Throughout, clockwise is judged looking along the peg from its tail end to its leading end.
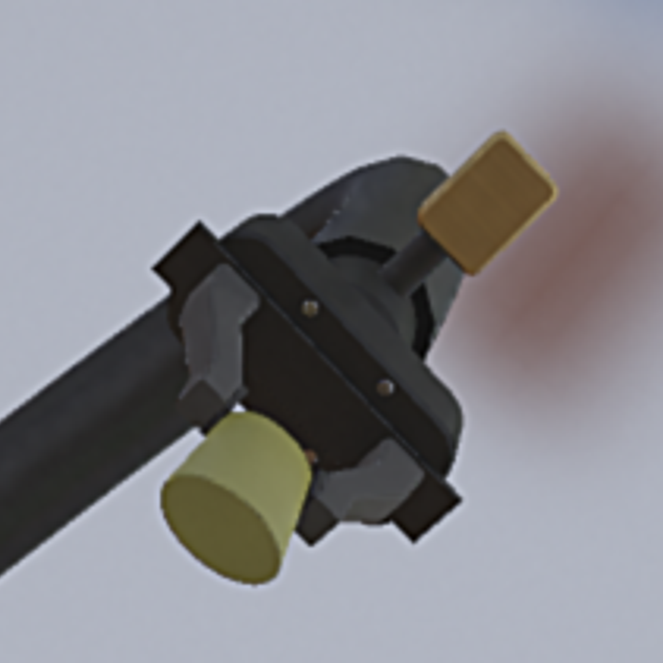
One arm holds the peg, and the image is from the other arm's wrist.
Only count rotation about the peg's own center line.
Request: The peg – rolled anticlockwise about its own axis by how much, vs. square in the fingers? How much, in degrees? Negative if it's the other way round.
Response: -5
